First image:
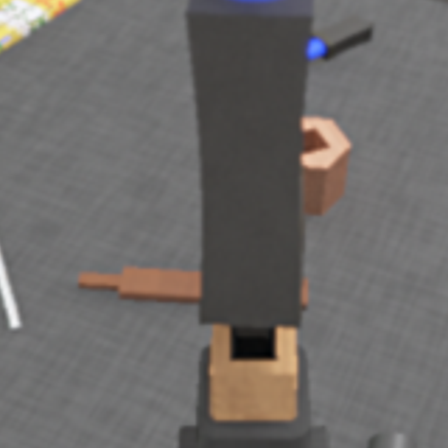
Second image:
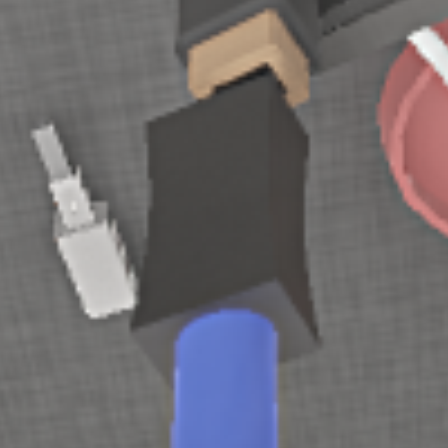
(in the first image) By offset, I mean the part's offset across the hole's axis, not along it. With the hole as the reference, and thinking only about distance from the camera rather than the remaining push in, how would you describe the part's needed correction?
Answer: Closer to the camera

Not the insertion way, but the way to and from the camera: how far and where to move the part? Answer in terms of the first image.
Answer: 2.3 mm closer to the camera

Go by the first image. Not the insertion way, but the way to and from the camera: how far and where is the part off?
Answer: 2.3 mm too far from the camera
